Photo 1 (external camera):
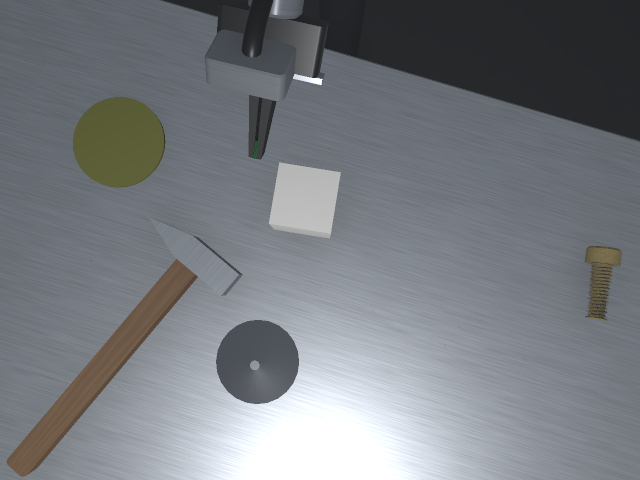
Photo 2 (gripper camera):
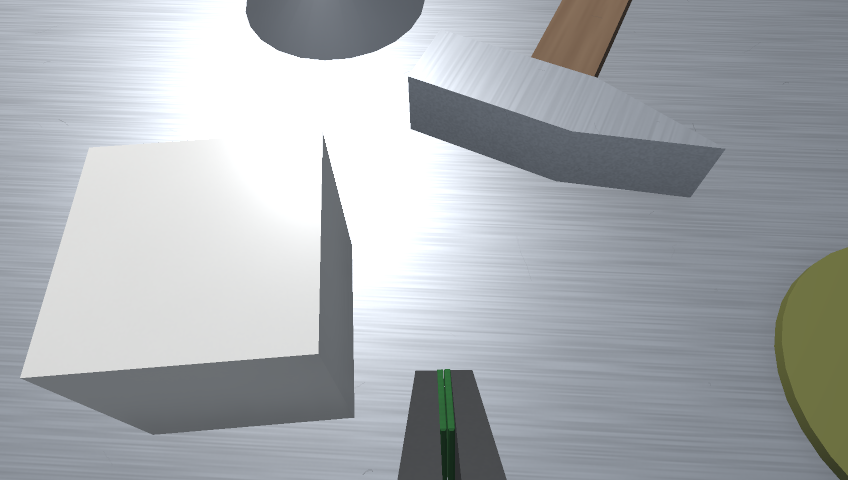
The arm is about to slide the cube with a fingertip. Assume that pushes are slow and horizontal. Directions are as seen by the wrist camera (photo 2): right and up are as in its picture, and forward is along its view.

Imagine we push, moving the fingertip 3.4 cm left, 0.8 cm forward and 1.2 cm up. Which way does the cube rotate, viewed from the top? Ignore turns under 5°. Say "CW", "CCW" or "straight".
CW
